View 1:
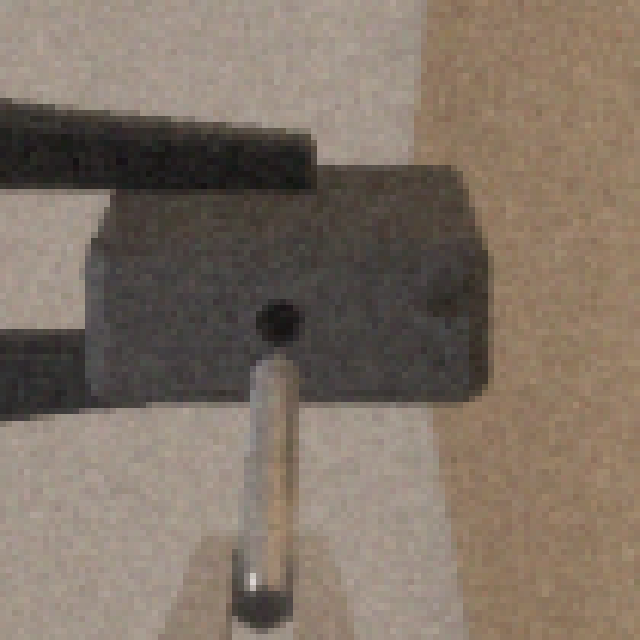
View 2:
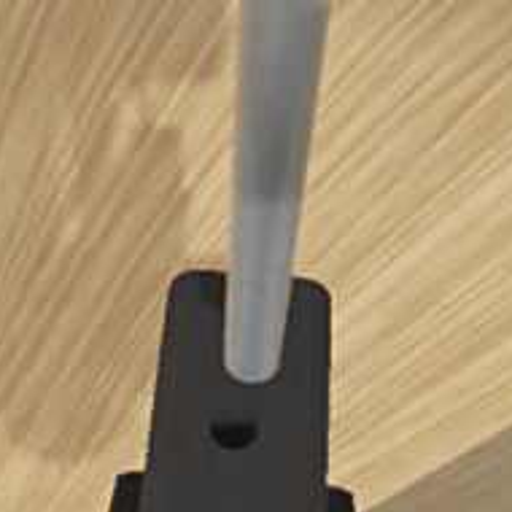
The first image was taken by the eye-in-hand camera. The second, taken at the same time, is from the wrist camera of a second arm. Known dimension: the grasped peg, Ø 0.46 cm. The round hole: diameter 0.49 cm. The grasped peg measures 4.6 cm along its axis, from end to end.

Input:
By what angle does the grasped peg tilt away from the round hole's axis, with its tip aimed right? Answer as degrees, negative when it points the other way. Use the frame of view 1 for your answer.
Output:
0.0
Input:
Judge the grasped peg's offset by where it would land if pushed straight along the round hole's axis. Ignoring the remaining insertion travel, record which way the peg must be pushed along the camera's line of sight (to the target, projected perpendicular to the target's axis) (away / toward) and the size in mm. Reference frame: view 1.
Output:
Toward, 1.2 mm
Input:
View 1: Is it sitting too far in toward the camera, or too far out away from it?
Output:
Too far out away from it
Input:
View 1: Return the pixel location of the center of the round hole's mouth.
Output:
[278, 323]
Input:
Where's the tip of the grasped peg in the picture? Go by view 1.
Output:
[276, 376]
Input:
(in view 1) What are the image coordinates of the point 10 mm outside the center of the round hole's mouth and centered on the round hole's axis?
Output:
[276, 357]
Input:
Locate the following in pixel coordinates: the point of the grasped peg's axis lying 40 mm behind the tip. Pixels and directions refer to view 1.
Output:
[264, 569]
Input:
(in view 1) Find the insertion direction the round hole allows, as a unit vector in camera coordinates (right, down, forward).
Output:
[0.00, -0.21, 0.98]
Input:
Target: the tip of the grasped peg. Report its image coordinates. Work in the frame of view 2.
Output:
[251, 363]
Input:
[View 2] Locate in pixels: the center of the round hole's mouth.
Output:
[233, 427]
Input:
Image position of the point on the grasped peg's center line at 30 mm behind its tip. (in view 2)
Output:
[277, 81]
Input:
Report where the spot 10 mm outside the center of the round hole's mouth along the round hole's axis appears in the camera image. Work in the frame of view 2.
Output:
[237, 374]
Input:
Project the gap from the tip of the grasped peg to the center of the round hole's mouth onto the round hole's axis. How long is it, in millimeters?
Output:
12.0 mm
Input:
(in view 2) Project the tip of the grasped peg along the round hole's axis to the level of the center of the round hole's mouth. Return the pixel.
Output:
[245, 428]
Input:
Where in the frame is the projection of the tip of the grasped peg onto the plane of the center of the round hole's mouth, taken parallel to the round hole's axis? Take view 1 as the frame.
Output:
[279, 334]
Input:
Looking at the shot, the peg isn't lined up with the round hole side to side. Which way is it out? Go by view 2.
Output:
Right
